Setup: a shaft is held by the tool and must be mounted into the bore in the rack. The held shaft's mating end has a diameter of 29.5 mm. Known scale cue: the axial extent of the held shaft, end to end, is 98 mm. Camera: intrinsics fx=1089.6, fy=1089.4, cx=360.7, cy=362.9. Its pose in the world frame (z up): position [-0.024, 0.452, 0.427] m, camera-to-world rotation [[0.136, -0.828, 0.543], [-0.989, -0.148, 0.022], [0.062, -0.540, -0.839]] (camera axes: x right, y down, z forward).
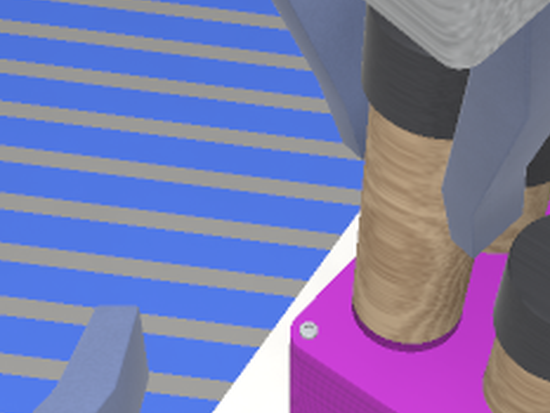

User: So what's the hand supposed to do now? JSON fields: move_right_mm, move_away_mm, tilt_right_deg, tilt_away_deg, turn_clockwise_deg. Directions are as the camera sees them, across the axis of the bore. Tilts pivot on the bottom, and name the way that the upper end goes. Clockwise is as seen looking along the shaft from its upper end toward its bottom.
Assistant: {"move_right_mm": 0.1, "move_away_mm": 0.0, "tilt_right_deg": 0, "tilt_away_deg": 0, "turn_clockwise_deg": 0}
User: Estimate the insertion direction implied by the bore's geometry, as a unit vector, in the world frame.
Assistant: [0.00, 0.00, -1.00]
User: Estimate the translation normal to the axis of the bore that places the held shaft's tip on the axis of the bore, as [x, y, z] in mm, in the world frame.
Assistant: [0.0, -0.1, 0.0]
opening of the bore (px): (407, 305)
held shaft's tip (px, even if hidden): (407, 301)
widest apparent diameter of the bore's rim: 111 px
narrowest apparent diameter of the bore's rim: 89 px
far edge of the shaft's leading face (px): (413, 264)
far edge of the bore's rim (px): (414, 262)
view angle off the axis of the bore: 36.3°
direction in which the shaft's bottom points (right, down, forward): [-0.06, 0.54, 0.84]
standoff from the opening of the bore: 2 mm
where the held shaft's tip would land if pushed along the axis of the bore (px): (406, 305)
